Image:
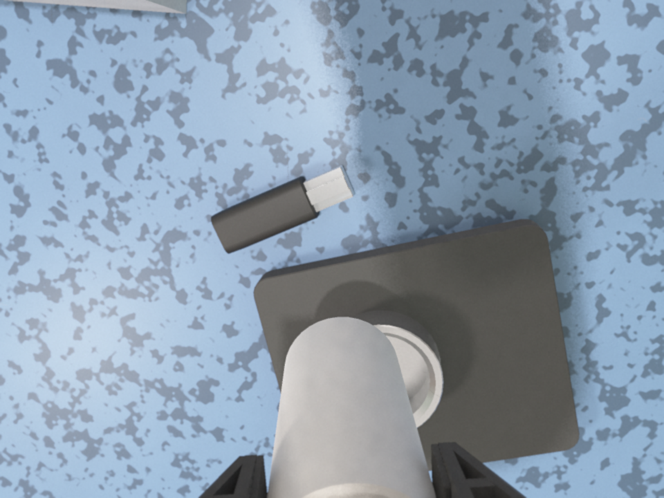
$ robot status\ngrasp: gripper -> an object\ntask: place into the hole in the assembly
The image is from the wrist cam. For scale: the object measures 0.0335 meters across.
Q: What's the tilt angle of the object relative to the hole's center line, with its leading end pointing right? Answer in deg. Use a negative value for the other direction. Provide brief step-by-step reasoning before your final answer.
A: Leading end at (341, 370)
50 mm back along its center line: (348, 471)
If it were straight, that would be at (322, 471)
The difference has a component of 26.4 px right
At about 4.62 px/mm, that's 26.4 / 4.62 = 5.7 mm
Its tail end leans asin(5.7 / 50) = 7° that way, so its leading end points left
Final answer: -7
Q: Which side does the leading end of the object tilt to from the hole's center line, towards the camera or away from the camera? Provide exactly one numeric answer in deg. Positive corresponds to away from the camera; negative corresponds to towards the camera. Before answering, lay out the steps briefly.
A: Leading end at (341, 370)
50 mm back along its center line: (348, 471)
If it were straight, that would be at (322, 471)
The difference has a component of 2.6 px towards the camera
At about 4.03 px/mm, that's 2.6 / 4.03 = 0.6 mm
Its tail end leans asin(0.6 / 50) = 1° that way, so its leading end points away from the camera
Final answer: 1
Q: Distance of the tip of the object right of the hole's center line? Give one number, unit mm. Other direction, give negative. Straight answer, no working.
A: -13.0
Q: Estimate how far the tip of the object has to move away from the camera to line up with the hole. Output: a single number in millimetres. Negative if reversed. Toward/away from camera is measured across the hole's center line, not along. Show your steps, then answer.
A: Leading end at (341, 370), hole at (380, 383)
Gap along the axis ≈ 38.2 mm
Pushed straight in, it lands at (351, 323)
Its miss has a component of 55.6 px towards the camera
Scale that way ≈ 2.6 px/mm
Offset = 55.6 / 2.6 = 21.4 mm
Final answer: 21.4
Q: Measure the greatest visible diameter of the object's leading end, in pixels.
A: 114
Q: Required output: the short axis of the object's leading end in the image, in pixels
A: 104
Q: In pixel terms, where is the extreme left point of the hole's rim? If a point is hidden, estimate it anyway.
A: (332, 376)
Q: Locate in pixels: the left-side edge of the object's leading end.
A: (284, 366)
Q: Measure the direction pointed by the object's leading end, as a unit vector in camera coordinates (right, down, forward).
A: [-0.02, -0.25, 0.97]
